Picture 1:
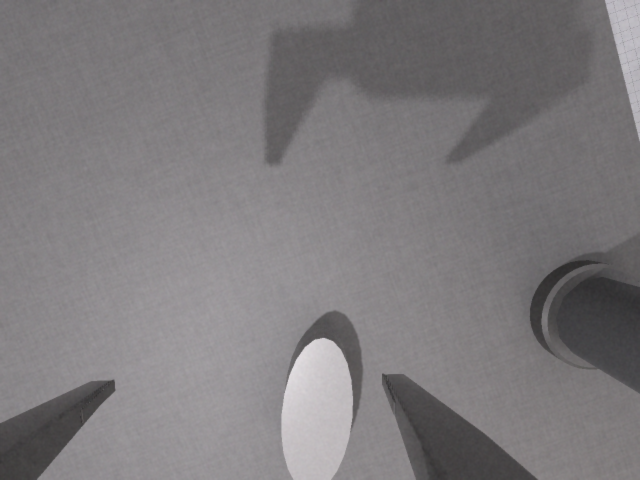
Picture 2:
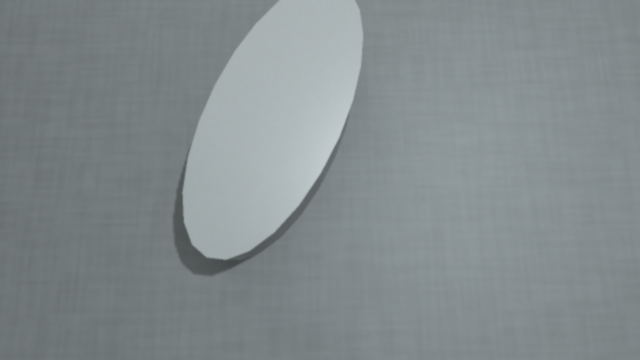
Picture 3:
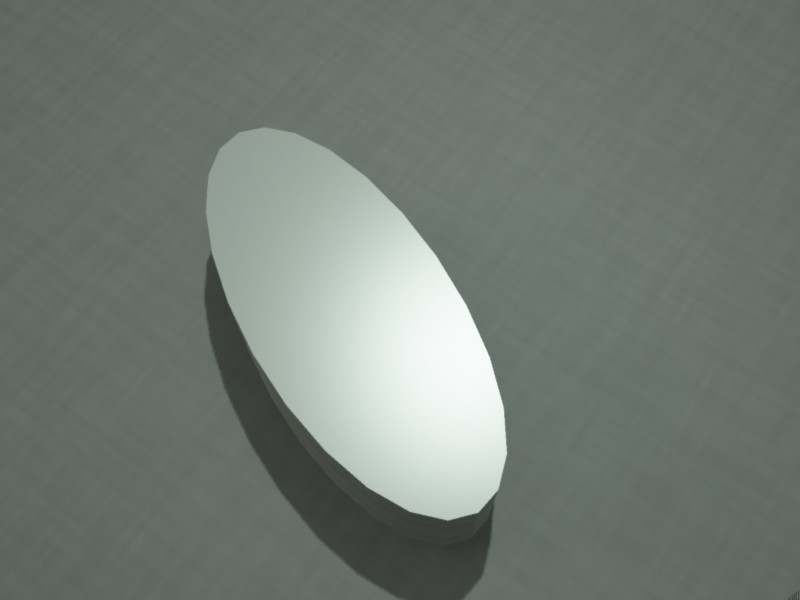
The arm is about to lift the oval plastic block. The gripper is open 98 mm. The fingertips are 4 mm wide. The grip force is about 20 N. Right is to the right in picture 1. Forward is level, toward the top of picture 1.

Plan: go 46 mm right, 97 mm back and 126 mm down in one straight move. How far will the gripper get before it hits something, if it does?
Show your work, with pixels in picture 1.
Path of the gripper's tip: [249, 381] to [342, 424]
Height above the table: 182 mm to 56 mm
Nothing is in the way.
Answer: All the way
